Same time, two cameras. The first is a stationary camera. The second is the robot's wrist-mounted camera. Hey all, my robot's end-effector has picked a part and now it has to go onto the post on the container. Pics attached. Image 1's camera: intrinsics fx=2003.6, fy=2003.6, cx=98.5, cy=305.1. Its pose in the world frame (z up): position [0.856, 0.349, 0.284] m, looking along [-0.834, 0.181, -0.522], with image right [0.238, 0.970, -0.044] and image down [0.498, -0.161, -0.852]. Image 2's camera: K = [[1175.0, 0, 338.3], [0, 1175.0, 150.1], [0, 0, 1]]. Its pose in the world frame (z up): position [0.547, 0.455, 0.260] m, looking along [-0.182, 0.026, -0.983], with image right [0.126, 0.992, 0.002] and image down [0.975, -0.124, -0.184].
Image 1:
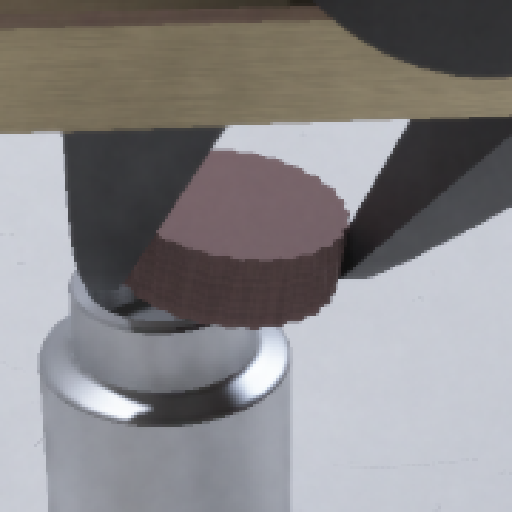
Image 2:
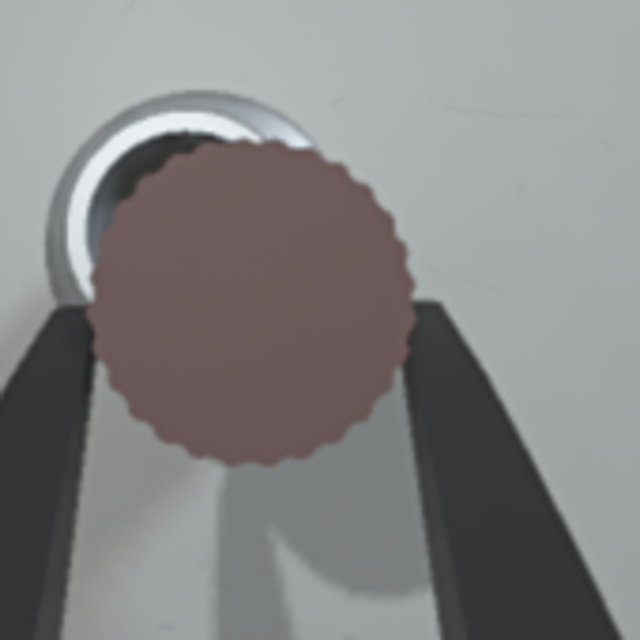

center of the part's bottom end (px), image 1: [223, 268]
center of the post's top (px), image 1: [162, 280]
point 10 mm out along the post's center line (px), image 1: [160, 236]
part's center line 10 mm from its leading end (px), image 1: [231, 223]
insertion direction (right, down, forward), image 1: [0.04, 0.85, 0.52]
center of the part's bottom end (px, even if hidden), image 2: [246, 302]
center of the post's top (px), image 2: [184, 226]
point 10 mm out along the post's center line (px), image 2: [175, 218]
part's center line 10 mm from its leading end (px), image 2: [252, 299]
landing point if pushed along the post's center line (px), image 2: [251, 306]
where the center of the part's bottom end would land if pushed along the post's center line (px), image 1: [224, 306]
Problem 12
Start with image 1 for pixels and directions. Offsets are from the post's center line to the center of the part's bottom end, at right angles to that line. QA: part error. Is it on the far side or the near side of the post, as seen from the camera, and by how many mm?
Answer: Near side, 10.6 mm
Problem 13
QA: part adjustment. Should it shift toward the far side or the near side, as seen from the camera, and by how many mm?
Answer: Far side, 10.6 mm
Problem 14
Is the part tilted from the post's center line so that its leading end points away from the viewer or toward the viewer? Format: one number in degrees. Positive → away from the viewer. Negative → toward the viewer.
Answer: -0.4
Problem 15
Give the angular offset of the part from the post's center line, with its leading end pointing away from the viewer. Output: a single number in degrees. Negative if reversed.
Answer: -0.4
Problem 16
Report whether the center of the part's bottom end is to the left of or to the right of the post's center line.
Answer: right
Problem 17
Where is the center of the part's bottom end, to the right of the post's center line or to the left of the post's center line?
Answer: right
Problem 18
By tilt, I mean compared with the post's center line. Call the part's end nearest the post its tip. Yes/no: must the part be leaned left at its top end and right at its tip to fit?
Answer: yes
